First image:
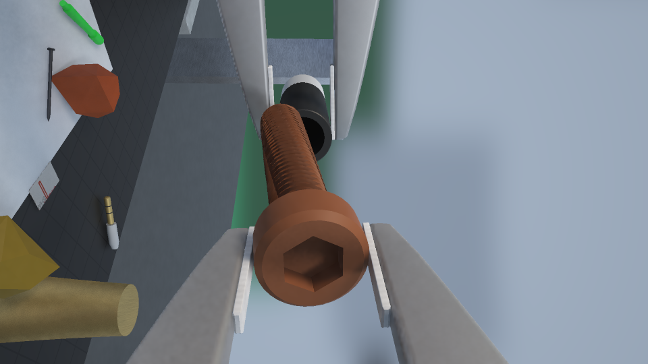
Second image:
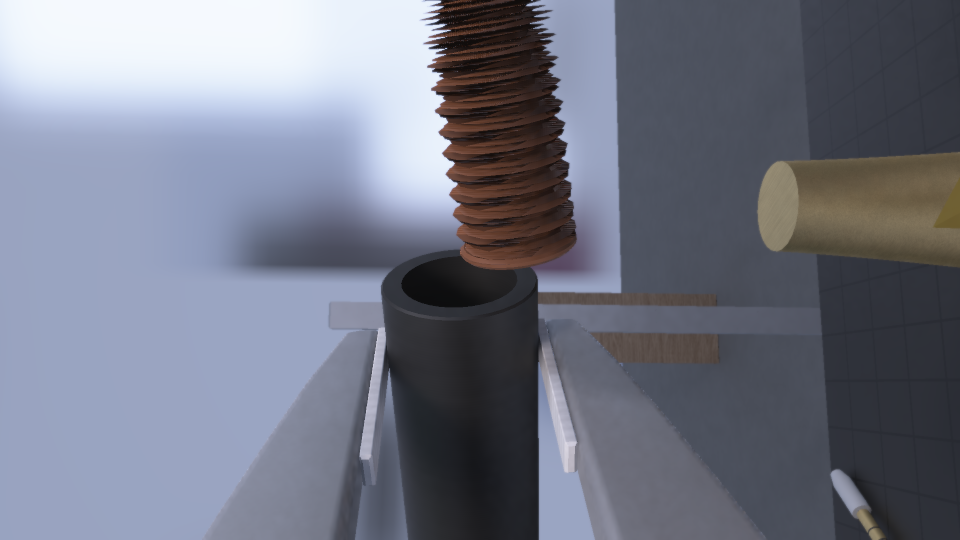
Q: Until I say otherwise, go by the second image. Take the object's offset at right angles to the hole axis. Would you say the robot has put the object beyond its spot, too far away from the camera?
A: No
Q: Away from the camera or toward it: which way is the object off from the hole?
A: toward
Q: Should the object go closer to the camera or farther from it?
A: Farther
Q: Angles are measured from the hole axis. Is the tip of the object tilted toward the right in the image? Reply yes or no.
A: yes
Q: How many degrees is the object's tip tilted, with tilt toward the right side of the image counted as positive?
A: 7°
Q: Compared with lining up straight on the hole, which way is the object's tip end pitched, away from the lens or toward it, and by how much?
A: Toward the lens, 4°
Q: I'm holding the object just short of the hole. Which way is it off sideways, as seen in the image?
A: Right.
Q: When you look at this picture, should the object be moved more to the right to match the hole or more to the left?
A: left
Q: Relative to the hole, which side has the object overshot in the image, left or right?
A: Right
